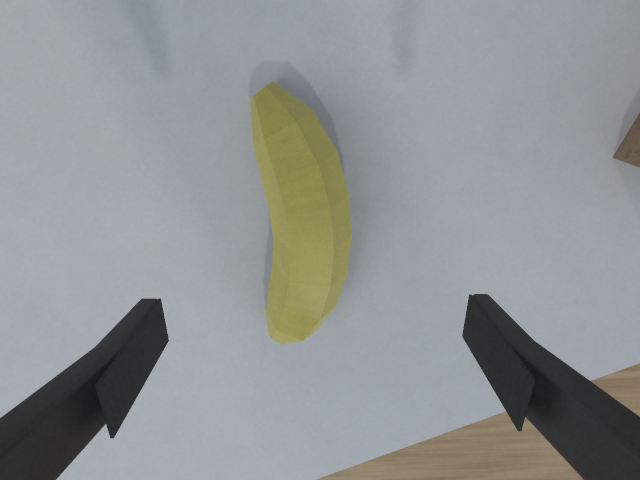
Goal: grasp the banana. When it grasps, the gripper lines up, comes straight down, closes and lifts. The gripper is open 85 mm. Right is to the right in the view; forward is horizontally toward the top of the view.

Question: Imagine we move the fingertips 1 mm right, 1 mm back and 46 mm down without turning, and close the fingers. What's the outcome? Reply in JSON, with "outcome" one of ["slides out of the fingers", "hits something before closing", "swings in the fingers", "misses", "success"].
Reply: {"outcome": "misses"}

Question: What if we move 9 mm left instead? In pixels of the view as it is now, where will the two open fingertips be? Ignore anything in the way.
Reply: [132, 320] and [433, 316]

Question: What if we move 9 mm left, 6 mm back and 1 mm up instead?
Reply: [137, 338] and [433, 334]

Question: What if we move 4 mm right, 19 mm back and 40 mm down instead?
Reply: [220, 301] and [431, 298]

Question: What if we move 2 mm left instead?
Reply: [158, 319] and [458, 315]

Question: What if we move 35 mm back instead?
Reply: [182, 413] and [449, 409]

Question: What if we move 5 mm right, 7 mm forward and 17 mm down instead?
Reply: [198, 269] and [464, 266]
